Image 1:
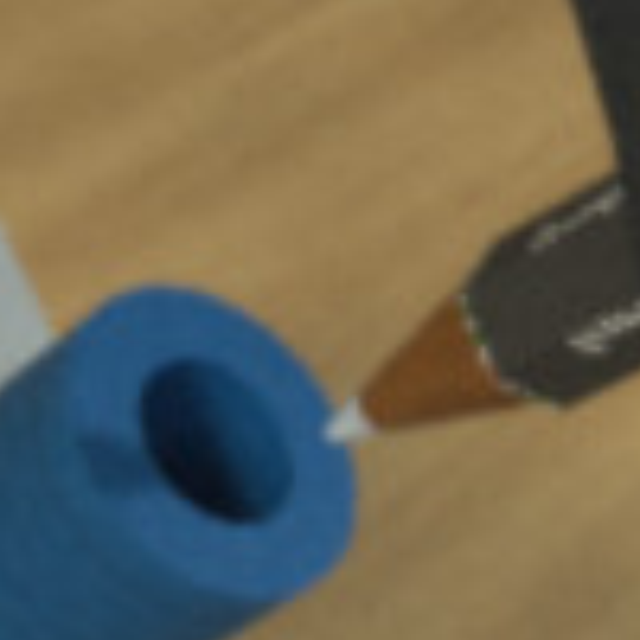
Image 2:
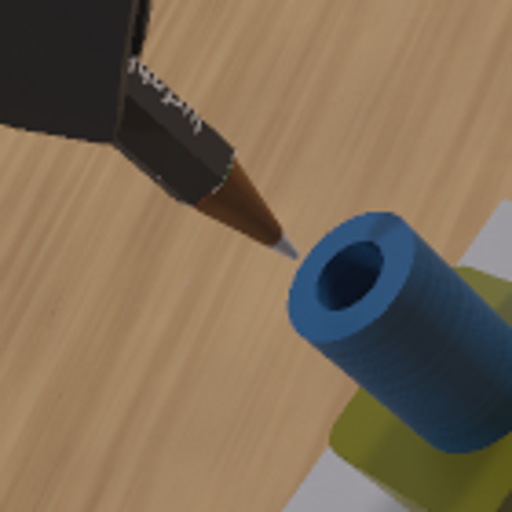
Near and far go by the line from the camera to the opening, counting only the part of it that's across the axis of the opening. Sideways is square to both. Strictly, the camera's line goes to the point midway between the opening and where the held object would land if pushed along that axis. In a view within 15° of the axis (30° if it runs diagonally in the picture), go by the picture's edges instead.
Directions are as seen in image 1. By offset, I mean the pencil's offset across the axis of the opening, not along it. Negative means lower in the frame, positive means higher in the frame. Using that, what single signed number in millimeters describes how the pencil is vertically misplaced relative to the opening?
-3 mm
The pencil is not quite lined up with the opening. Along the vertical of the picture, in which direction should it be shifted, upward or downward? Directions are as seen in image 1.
Upward
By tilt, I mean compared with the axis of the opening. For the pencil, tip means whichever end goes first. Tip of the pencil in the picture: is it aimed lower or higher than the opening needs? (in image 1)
higher
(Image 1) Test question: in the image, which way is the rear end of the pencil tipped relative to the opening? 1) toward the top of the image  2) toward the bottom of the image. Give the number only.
2
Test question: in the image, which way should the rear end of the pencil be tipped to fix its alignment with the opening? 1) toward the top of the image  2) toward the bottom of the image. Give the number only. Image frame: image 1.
1
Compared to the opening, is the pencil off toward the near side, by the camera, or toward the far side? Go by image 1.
Toward the far side, 1 mm.
